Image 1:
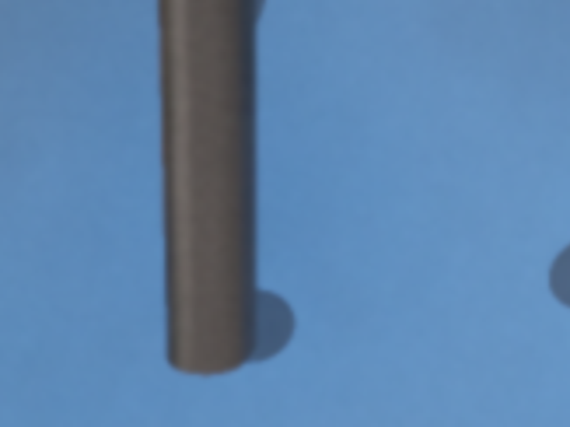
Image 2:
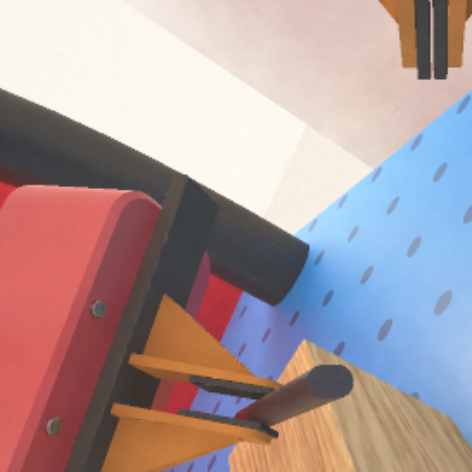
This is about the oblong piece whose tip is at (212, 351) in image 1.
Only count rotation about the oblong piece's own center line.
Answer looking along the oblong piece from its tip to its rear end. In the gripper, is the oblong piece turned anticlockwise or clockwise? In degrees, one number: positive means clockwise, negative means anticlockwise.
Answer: -19
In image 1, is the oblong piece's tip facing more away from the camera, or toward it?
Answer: Away
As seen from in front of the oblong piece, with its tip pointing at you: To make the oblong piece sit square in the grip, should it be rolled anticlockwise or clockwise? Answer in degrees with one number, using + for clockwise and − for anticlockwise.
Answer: 19
